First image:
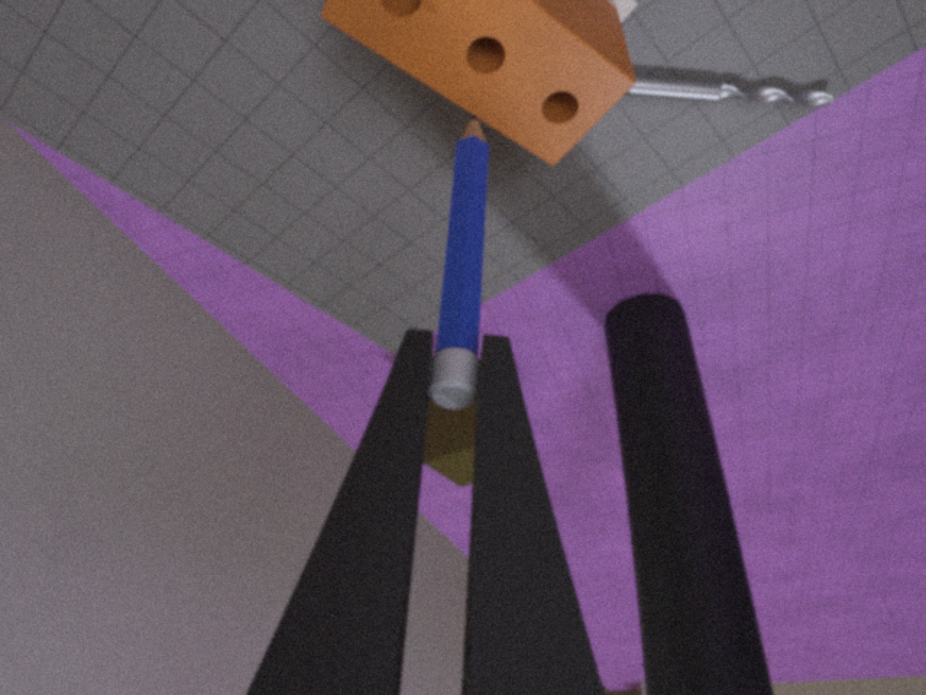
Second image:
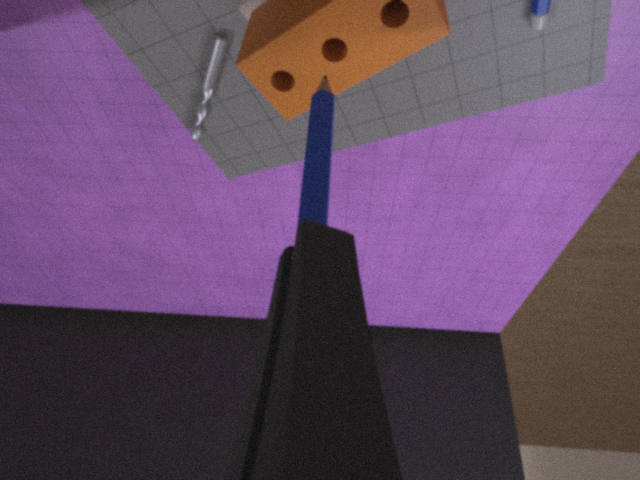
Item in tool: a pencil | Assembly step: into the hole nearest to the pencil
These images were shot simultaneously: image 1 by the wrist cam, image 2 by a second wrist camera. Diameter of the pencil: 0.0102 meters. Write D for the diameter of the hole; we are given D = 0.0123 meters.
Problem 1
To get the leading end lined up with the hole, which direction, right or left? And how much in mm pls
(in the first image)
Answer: Right, 3.4 mm
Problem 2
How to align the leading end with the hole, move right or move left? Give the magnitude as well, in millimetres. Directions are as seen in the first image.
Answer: Right, 3.4 mm
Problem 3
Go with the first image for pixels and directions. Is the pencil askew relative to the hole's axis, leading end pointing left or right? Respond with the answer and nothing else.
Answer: Right
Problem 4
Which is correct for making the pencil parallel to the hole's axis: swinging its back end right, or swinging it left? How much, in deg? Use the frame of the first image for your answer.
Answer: Right, 2°
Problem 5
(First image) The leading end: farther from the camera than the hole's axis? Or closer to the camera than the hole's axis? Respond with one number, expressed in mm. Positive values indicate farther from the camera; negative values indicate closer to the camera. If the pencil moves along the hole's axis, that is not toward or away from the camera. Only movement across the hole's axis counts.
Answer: 3.9
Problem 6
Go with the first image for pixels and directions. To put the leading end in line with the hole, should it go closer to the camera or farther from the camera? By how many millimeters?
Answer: Closer, 3.9 mm
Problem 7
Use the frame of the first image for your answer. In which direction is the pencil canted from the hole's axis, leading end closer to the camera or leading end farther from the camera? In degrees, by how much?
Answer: 0°
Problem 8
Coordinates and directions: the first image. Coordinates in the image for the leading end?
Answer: (474, 115)
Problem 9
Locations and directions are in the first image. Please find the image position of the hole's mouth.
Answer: (485, 55)
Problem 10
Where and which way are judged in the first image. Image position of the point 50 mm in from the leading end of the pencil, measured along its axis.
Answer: (465, 234)
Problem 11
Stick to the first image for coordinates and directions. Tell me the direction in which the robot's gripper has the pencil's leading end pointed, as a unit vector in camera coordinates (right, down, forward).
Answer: [0.05, -0.80, 0.60]
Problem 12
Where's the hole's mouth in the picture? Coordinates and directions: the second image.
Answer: (334, 50)
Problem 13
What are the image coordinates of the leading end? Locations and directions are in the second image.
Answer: (325, 75)
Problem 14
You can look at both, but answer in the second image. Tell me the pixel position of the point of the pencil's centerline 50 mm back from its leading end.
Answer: (318, 157)
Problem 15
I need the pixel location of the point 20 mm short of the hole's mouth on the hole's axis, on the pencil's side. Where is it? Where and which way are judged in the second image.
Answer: (332, 76)
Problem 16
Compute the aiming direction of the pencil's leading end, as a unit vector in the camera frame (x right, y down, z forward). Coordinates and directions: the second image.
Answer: [0.05, -0.80, 0.60]
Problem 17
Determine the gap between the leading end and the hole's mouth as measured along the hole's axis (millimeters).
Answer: 26.1 mm
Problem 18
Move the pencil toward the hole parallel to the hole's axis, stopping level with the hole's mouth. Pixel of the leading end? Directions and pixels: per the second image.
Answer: (328, 41)
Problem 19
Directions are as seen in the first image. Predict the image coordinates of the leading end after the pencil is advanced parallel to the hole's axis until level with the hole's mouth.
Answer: (475, 67)
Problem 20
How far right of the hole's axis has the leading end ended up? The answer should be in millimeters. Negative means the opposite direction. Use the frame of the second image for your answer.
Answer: -2.9
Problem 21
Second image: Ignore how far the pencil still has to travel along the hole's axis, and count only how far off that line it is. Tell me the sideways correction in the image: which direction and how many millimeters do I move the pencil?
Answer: Right, 2.9 mm
